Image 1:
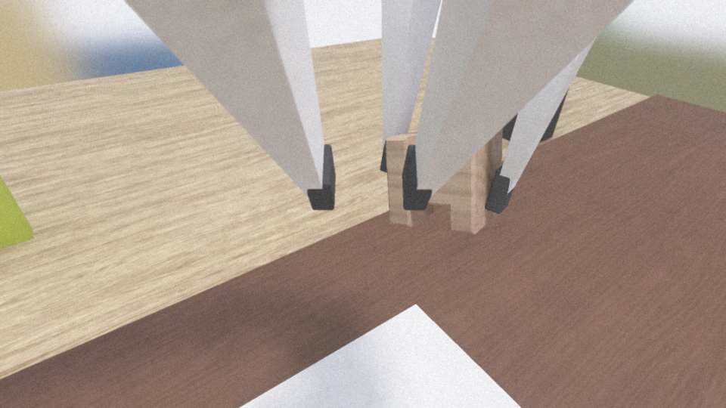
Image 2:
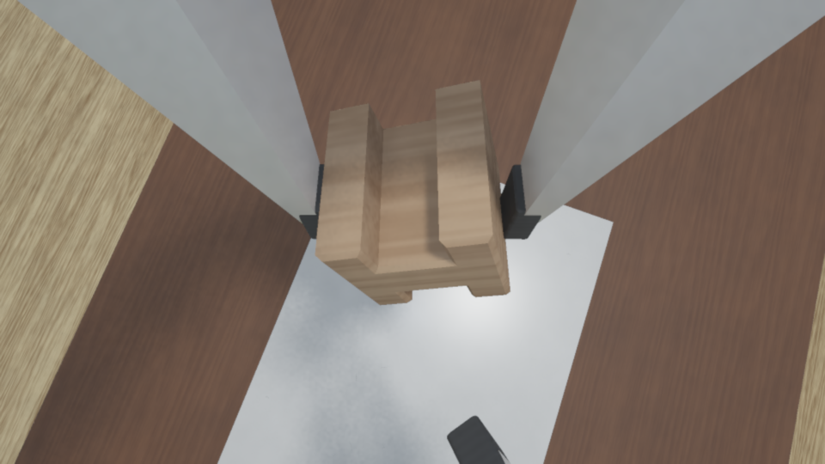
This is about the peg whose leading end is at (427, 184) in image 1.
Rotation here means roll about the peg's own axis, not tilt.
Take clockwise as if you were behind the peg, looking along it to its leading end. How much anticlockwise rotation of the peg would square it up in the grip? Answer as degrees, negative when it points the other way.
17
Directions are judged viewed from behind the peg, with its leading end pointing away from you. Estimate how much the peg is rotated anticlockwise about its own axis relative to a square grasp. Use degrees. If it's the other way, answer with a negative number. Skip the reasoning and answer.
-17
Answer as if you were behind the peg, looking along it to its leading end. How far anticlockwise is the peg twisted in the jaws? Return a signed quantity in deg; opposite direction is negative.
-17
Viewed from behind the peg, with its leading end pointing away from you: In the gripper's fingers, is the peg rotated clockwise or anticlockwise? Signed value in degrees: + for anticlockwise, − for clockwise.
-17
